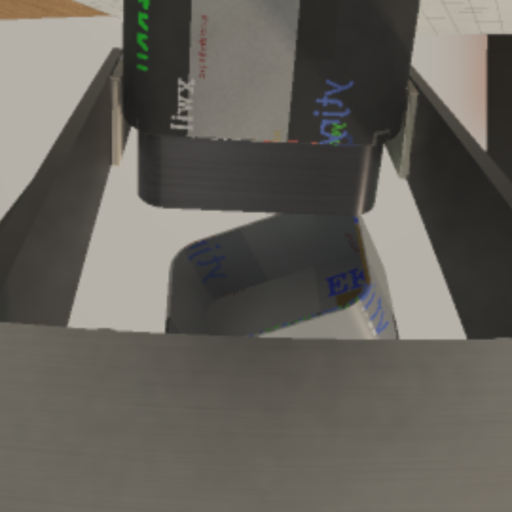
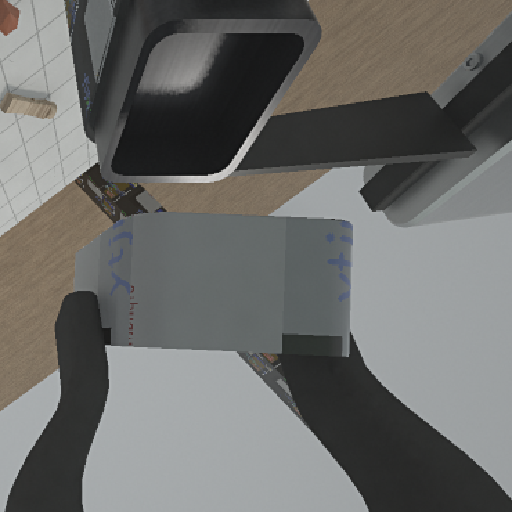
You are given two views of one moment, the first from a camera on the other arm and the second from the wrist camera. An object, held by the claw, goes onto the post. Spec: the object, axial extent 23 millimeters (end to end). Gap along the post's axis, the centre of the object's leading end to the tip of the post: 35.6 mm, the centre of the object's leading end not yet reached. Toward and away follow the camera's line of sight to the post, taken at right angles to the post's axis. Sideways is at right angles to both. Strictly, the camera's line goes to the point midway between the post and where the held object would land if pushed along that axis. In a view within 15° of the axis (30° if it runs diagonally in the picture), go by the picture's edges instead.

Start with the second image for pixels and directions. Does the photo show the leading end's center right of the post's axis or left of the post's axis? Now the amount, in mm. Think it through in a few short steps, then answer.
Leading end at [187, 242], post at [195, 114]
Gap along the axis ≈ 35.6 mm
Pushed straight on, it lands at [158, 127]
Its miss has a component of 39.2 px left
Scale that way ≈ 4.57 px/mm
Offset = 39.2 / 4.57 = 8.6 mm
So: left, 8.6 mm
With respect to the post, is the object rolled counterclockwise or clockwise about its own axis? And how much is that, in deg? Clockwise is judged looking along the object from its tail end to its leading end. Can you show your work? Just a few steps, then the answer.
Across its leading end, its midline runs from [93, 238] to [281, 246]
Matched to the post, that would run from [93, 238] to [281, 246]
So it's rolled about 0°
So: 0 degrees
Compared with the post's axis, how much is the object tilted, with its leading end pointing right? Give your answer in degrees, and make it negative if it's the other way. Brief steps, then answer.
Leading end at [187, 242]
20 mm back along its center line: [183, 333]
If it were straight, that would be at [207, 323]
The difference has a component of 27.8 px left
At about 5.22 px/mm, that's 27.8 / 5.22 = 5.3 mm
Its tail end leans asin(5.3 / 20) = 15° that way, so its leading end points right
So: +15
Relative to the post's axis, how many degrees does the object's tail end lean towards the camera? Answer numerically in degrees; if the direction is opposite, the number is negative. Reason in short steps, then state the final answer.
If it were straight, the object would be seen about 57° from end-on
It's seen about 79° from end-on
Its tail end leans 79 - 57 = 22° farther from the camera, so its leading end points closer to the camera
So: -22
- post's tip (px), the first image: [255, 160]
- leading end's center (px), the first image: [262, 271]
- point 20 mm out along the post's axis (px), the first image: [250, 238]
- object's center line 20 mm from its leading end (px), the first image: [292, 326]
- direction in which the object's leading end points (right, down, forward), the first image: [-0.36, -0.80, -0.48]
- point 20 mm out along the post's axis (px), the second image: [213, 176]
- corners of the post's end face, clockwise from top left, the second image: [151, 19], [334, 19], [226, 182], [96, 182]
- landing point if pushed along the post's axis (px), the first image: [272, 142]
